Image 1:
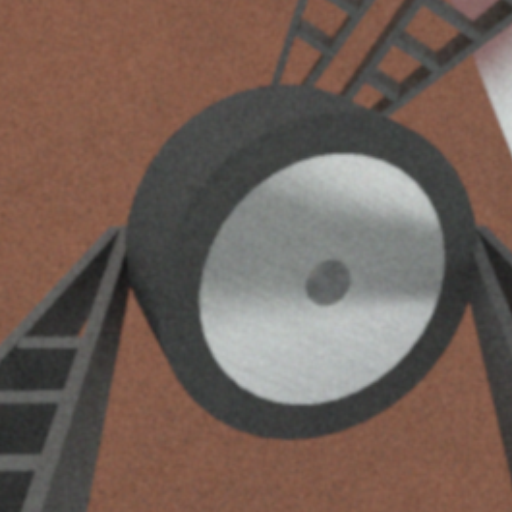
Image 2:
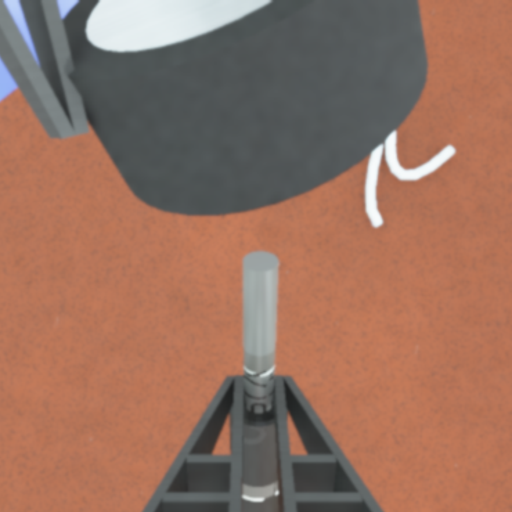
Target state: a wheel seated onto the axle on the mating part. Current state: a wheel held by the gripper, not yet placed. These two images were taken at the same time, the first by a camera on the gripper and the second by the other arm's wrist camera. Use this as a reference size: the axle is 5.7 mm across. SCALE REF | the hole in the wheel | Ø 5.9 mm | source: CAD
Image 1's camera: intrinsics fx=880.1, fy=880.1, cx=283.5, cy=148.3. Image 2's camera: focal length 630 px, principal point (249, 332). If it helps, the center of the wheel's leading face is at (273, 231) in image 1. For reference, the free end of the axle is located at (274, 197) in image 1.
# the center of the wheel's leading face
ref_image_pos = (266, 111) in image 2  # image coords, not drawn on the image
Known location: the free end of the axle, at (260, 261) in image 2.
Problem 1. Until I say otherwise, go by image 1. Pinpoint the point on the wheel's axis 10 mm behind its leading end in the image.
(301, 257)
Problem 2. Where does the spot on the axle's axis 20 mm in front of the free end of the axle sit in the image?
(272, 231)
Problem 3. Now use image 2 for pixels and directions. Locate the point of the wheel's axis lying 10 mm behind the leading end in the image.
(239, 39)
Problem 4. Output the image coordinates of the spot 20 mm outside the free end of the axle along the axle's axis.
(262, 140)
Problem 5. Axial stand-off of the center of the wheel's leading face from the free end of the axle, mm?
24.4 mm
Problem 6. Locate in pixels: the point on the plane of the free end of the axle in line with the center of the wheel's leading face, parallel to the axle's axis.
(263, 265)
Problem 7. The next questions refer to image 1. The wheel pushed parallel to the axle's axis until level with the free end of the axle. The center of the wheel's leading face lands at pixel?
(275, 190)
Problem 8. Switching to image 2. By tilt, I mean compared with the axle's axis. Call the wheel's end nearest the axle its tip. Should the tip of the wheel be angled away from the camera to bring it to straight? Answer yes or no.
no
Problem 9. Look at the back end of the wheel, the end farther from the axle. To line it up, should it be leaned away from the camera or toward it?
Away
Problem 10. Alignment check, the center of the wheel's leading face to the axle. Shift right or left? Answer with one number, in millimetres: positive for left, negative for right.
0.5
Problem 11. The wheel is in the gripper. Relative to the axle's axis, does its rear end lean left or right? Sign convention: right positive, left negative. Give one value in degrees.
-20
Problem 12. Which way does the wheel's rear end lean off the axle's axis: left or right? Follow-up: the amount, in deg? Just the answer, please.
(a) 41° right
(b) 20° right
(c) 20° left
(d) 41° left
c
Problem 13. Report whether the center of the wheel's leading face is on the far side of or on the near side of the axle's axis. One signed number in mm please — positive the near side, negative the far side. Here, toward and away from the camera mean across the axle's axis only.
1.1
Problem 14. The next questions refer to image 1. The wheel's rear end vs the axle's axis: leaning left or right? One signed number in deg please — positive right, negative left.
21
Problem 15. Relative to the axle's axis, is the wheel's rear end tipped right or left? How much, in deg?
21° right
